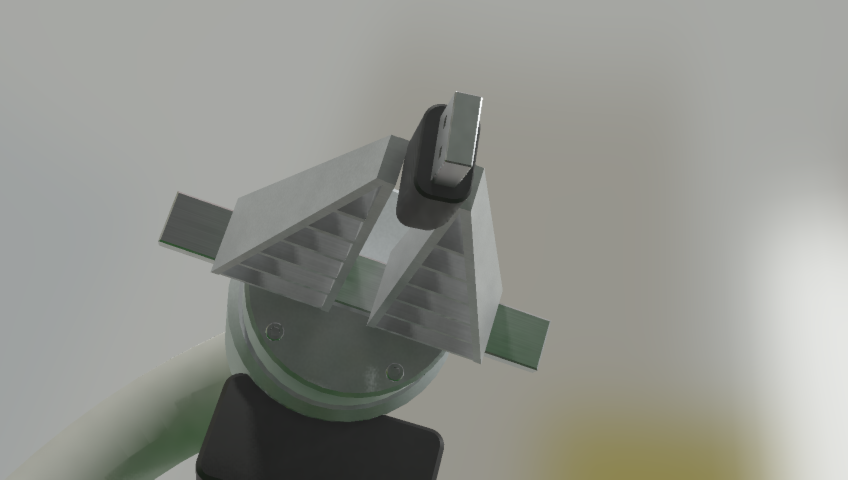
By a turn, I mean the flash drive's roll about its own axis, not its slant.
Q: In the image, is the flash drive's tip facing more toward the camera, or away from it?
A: Toward
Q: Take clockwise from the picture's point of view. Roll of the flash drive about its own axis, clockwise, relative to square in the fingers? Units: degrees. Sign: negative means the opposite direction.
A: -8
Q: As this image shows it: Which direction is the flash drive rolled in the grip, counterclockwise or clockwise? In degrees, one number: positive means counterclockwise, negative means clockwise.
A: 8
